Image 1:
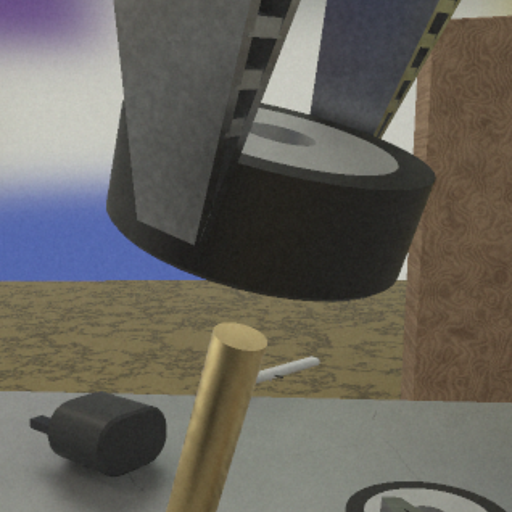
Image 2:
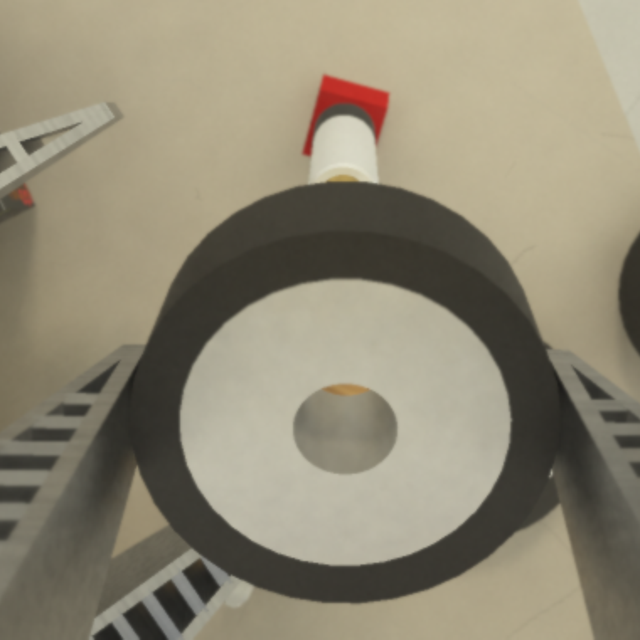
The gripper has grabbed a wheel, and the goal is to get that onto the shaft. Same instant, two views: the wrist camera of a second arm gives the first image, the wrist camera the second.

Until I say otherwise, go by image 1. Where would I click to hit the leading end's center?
(251, 235)

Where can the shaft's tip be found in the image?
(240, 336)

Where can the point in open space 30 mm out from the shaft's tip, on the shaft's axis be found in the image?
(291, 153)

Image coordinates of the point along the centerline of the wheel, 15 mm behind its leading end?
(277, 138)

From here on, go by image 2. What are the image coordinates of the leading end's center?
(346, 355)

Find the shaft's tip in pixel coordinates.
(340, 315)

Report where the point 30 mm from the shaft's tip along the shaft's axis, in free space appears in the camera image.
(337, 444)

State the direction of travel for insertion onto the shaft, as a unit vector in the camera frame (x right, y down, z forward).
[0.00, -0.31, 0.95]

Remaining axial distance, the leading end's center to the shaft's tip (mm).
16 mm

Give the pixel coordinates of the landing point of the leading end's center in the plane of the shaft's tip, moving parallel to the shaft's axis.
(346, 295)

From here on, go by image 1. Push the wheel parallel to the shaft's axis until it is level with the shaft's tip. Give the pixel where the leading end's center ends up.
(227, 327)

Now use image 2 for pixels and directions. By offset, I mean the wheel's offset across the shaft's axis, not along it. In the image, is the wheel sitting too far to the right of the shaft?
Yes

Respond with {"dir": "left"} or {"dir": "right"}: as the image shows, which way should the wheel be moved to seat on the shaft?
{"dir": "left"}

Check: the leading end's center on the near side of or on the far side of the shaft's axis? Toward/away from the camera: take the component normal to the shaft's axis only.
Near side

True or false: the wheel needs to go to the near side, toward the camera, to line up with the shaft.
False
